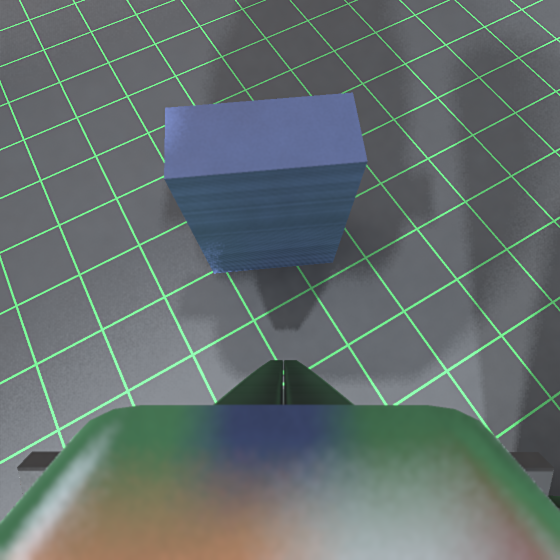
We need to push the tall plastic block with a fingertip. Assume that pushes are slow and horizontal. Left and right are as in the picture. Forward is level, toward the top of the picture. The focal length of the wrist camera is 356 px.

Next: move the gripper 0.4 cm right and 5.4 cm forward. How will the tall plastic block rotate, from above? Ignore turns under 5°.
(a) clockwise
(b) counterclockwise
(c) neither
b

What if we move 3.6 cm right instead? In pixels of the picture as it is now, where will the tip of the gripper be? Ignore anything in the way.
[379, 368]

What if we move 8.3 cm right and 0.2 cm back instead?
[502, 374]
